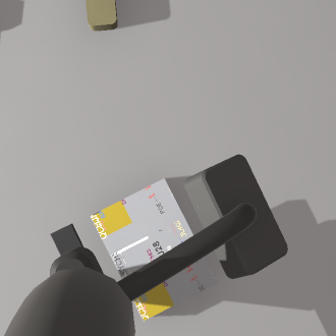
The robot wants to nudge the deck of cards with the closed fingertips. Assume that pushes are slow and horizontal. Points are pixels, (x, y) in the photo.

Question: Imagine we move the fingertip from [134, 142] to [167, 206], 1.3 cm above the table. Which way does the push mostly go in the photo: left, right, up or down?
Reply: down

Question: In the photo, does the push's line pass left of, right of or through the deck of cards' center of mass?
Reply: Right of it

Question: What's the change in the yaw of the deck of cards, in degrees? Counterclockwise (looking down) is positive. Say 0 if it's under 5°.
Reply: -14
